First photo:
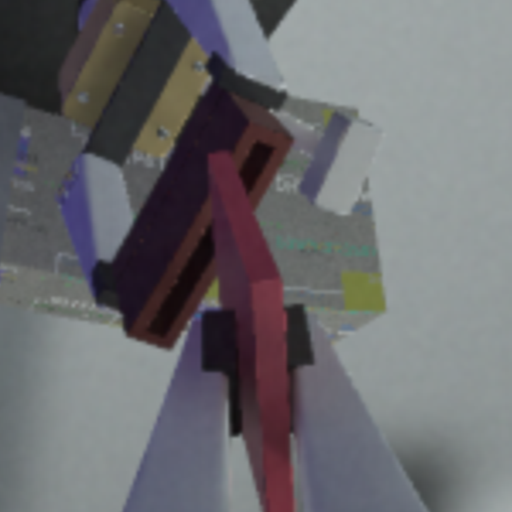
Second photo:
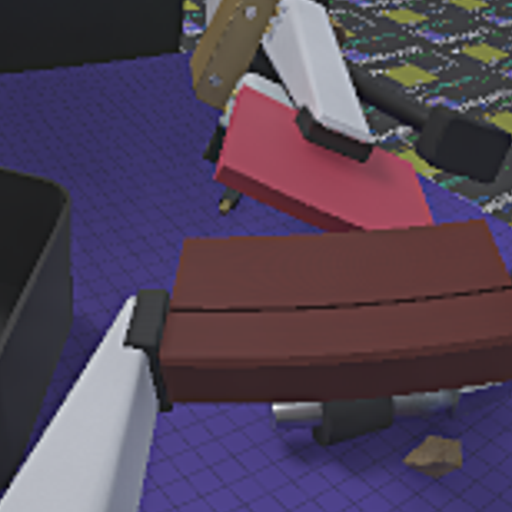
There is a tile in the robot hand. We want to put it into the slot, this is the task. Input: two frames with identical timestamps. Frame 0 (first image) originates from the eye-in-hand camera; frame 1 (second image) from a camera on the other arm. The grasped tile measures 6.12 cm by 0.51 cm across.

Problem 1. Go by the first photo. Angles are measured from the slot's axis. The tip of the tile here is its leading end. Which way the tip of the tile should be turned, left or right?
It should be turned to the left.
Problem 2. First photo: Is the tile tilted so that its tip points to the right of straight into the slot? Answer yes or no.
yes
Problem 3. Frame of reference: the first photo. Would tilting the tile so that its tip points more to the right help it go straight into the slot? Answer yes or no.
no
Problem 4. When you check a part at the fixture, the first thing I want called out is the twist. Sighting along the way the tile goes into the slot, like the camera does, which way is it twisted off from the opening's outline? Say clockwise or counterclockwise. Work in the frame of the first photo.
counterclockwise
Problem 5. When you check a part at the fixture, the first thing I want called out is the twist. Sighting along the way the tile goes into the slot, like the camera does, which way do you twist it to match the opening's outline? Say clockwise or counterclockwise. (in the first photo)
clockwise
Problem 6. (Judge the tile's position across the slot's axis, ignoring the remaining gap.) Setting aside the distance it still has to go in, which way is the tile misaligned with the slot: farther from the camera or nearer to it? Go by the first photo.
Farther
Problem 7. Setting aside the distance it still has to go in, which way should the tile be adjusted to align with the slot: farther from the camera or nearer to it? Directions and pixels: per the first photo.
Nearer
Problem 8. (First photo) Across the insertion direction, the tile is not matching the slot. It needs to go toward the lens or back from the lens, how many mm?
Toward the lens, 2.6 mm.
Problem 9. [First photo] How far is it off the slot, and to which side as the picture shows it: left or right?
2.0 mm to the right
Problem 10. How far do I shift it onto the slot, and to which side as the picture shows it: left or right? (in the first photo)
2.0 mm to the left
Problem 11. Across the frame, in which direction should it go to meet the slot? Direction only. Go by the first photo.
left
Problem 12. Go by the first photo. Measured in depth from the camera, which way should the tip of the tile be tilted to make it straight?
Toward the camera
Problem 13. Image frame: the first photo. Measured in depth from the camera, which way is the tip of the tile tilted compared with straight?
Away from the camera
